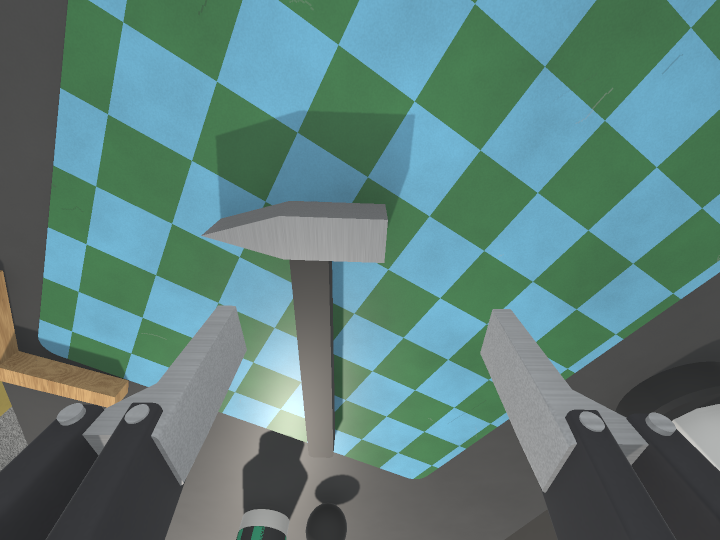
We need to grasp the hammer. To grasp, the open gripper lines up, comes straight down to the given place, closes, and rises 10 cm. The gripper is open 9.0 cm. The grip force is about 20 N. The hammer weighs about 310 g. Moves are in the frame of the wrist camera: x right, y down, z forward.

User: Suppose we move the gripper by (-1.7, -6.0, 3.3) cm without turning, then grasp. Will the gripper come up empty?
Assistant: Yes

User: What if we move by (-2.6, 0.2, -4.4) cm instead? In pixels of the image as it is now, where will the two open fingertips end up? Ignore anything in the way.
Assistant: (47, 376) and (450, 382)
